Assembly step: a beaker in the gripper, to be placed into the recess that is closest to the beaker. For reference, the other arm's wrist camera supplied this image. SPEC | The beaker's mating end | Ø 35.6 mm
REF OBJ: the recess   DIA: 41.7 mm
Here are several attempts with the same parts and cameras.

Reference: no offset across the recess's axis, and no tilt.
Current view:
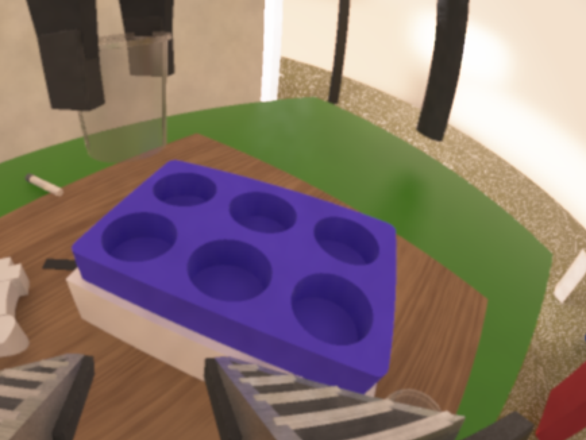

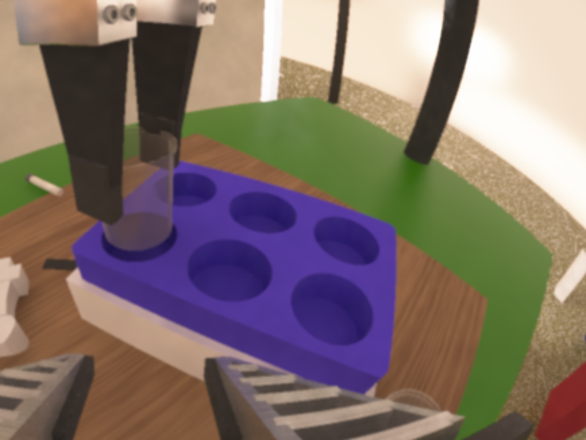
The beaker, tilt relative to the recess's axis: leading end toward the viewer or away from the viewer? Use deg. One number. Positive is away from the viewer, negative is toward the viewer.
0
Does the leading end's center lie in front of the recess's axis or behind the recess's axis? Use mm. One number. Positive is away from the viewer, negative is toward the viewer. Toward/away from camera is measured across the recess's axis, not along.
0.0
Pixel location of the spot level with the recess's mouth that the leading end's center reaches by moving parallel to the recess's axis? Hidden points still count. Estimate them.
(139, 234)

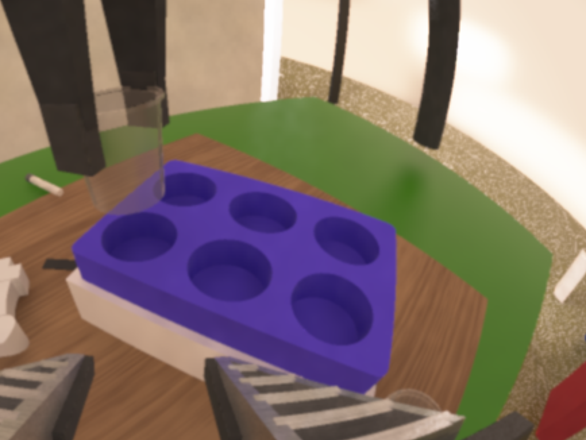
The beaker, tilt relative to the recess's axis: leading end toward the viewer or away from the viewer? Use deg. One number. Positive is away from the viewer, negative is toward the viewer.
-2
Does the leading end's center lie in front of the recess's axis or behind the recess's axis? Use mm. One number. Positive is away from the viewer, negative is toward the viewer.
-1.1
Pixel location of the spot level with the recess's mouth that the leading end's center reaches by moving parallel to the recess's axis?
(134, 236)

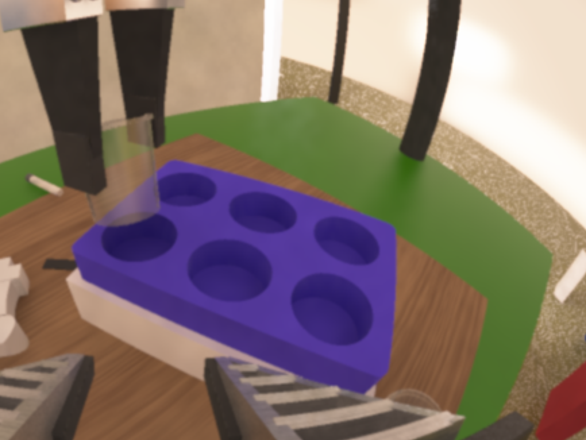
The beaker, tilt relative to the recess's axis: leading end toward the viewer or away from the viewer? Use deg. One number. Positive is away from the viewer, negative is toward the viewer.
-17
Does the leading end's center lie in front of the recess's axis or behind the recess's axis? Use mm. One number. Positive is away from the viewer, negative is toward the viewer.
4.1
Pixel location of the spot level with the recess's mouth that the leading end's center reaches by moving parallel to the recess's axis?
(129, 231)

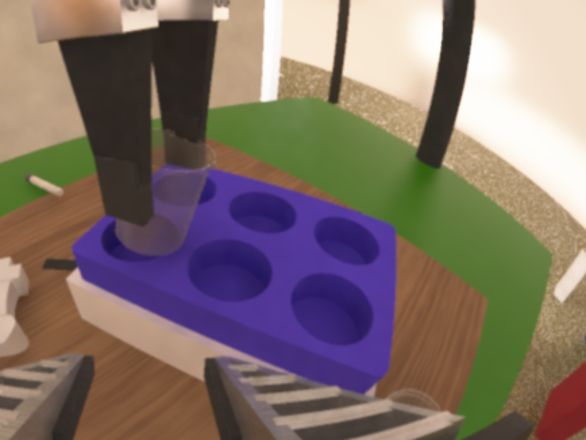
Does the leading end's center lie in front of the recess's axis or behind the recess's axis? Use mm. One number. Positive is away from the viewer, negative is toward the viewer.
-6.3
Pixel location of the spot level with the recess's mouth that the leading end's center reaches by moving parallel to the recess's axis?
(151, 241)

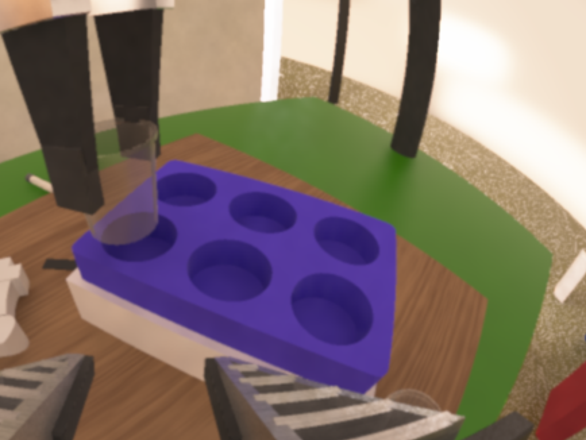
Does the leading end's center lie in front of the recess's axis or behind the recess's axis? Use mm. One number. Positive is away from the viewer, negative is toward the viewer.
-1.5
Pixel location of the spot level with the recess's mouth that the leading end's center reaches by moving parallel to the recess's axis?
(126, 238)

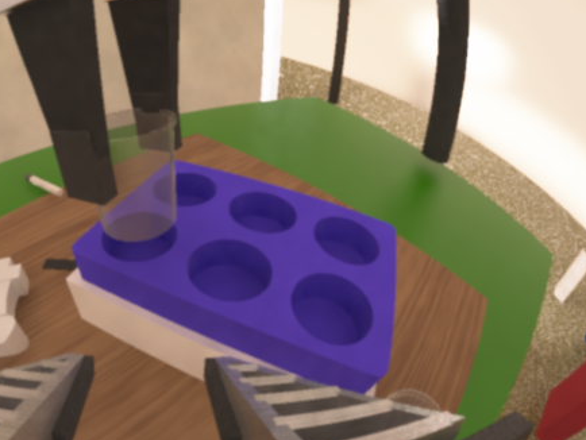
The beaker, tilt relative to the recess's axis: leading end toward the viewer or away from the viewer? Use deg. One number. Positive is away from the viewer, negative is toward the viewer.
-4
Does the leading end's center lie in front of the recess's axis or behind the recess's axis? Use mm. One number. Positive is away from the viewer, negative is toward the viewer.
-10.7
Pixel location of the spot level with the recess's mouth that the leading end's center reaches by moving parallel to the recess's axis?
(143, 247)

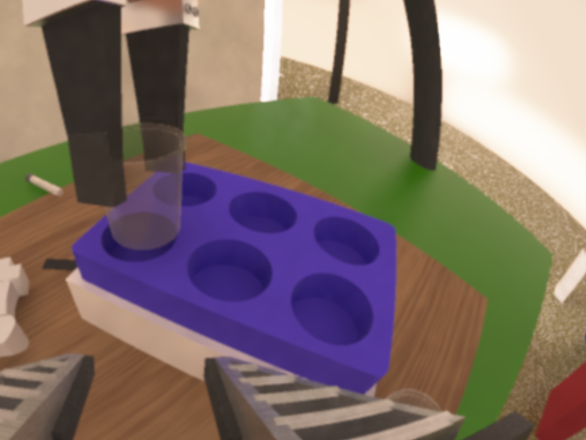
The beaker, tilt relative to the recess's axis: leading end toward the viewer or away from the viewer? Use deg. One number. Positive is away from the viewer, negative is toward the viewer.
0
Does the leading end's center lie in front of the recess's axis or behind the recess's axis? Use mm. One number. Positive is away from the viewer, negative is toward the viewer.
-3.6
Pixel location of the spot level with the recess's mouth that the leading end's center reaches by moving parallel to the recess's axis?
(147, 238)
